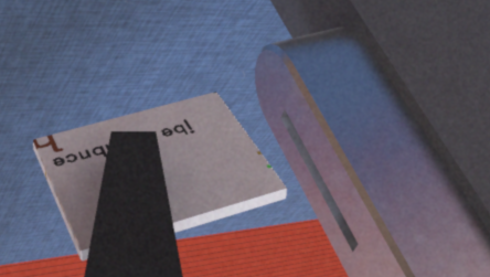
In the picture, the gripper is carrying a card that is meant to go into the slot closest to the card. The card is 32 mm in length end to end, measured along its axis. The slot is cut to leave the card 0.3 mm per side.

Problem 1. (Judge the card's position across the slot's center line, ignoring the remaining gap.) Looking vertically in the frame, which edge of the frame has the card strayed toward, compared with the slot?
The top edge
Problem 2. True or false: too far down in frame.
False
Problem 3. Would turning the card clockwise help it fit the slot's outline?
Yes.
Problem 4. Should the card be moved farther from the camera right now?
No
